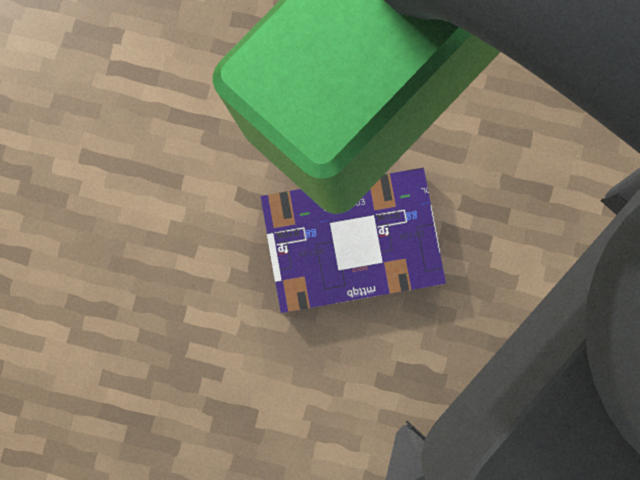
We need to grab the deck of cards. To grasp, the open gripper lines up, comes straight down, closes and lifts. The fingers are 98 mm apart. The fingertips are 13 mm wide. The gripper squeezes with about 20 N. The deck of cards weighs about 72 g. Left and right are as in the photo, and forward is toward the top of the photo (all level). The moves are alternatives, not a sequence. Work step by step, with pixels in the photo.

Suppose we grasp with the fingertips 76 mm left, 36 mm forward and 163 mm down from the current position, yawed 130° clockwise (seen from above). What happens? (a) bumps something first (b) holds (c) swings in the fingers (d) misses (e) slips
Open fingertips: (288, 159) and (313, 344)
Their height above the table: 8 mm
Way in: clear.
The fingers overlap it by 9 mm from their tips.
Width at the pads: 60 mm
Once gripped, the pads press on it head-on.
Weight: about 72 g
Center of mass: (352, 240), 28 mm horizontally from the middle of where it's gripped
The pads can hold that.
Answer: b

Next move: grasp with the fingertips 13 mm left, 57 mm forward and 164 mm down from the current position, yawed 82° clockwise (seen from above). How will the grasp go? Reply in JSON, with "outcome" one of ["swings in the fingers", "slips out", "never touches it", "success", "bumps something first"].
Open fingertips: (341, 159) and (496, 263)
Their height above the table: 7 mm
Way in: clear.
The fingers overlap it by 10 mm from their tips.
They meet a corner or a slope.
That's too steep for friction to hold.
Answer: {"outcome": "slips out"}

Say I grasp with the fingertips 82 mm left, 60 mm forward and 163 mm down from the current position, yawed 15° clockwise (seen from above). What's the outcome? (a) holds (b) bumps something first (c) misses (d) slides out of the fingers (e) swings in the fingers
Open fingertips: (209, 255) and (366, 154)
Their height above the table: 9 mm
Way in: clear.
The fingers overlap it by 9 mm from their tips.
They meet a corner or a slope.
That's too steep for friction to hold.
Answer: d
